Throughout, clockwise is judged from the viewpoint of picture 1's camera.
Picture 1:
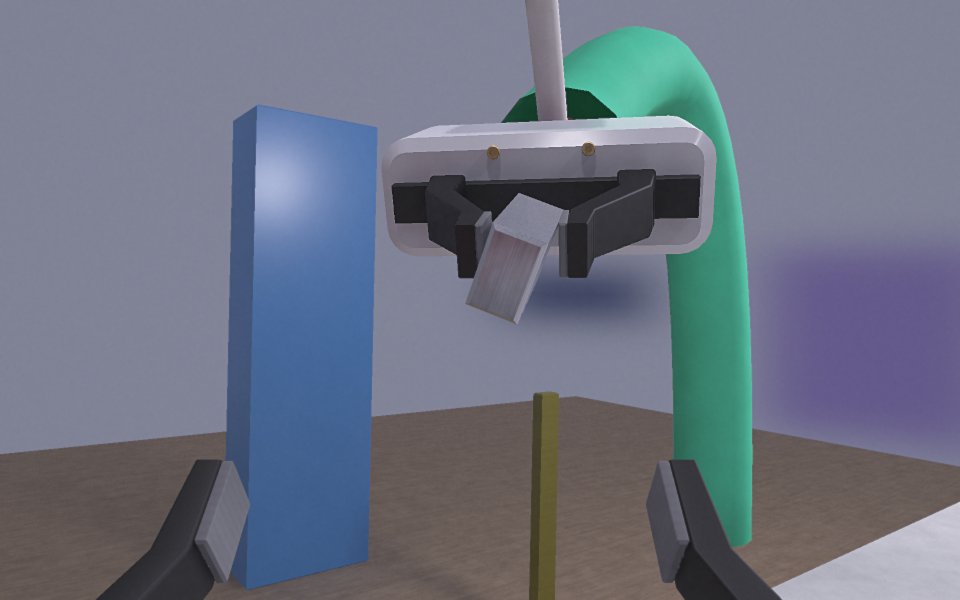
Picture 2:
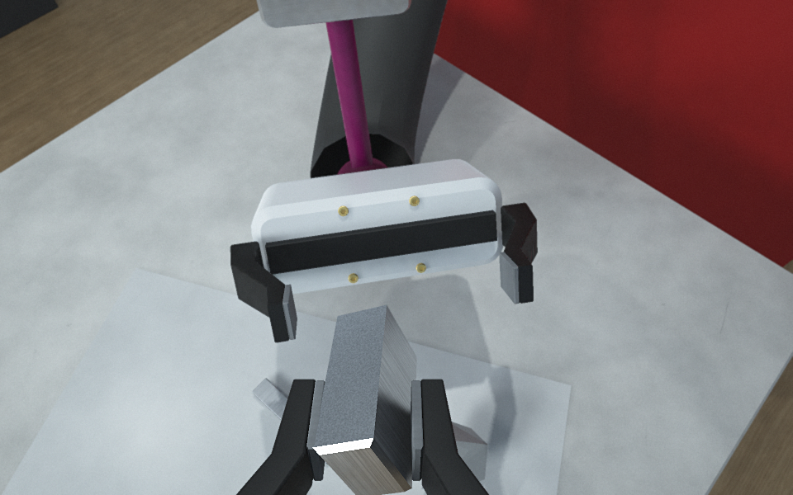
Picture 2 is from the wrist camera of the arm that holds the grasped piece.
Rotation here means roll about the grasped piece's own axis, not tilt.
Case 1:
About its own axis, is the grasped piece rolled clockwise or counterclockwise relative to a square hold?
clockwise
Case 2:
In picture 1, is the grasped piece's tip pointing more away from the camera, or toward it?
toward
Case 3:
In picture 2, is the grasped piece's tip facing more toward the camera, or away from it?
away
